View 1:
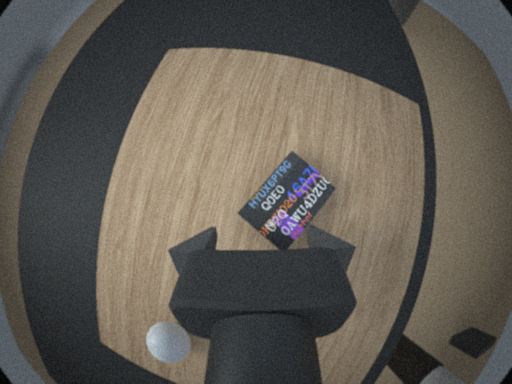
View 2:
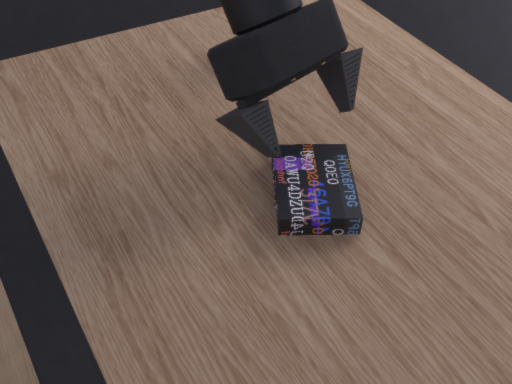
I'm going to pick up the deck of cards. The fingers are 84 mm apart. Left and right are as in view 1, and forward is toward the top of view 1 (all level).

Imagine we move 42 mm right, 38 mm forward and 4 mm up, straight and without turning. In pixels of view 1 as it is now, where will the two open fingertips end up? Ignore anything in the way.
(261, 190) and (348, 188)

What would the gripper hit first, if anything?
Nothing

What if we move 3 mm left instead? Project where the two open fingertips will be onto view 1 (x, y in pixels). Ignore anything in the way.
(214, 231) and (304, 230)

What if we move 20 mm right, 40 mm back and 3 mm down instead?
(238, 272) and (324, 269)

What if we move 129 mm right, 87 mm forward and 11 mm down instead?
(340, 148) and (397, 152)

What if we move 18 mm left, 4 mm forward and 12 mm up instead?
(194, 227) and (289, 227)

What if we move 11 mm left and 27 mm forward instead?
(205, 203) and (294, 201)
